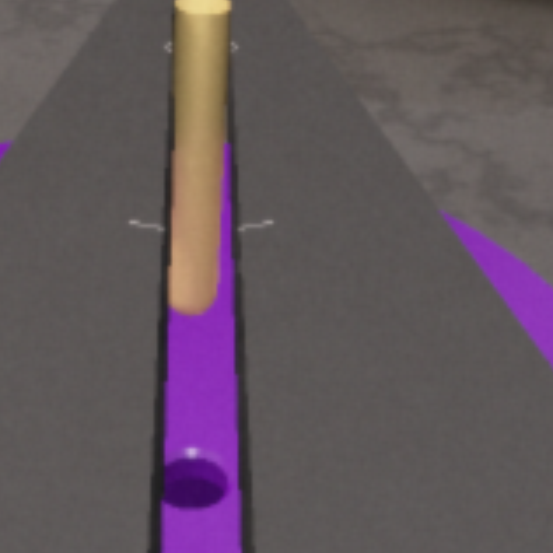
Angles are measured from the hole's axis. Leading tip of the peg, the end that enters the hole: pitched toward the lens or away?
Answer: Toward the lens
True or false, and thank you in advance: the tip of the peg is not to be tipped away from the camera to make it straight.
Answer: False
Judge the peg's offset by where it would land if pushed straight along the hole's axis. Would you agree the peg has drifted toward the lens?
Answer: No
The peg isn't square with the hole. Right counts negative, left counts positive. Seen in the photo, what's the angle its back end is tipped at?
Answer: -2°
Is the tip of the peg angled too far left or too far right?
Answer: Too far left
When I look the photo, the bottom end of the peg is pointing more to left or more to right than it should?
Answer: left
